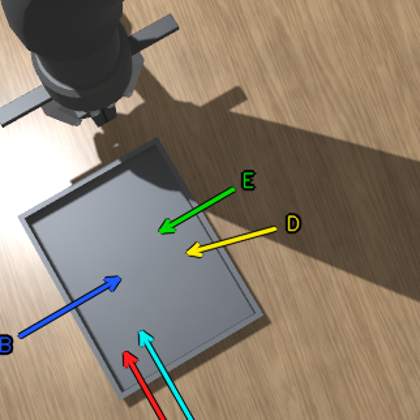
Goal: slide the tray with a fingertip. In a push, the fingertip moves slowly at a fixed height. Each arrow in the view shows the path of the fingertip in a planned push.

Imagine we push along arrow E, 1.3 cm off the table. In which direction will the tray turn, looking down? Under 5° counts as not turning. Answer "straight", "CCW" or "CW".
CCW

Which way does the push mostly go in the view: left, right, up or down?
left

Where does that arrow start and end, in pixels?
From [233, 189] to [161, 230]
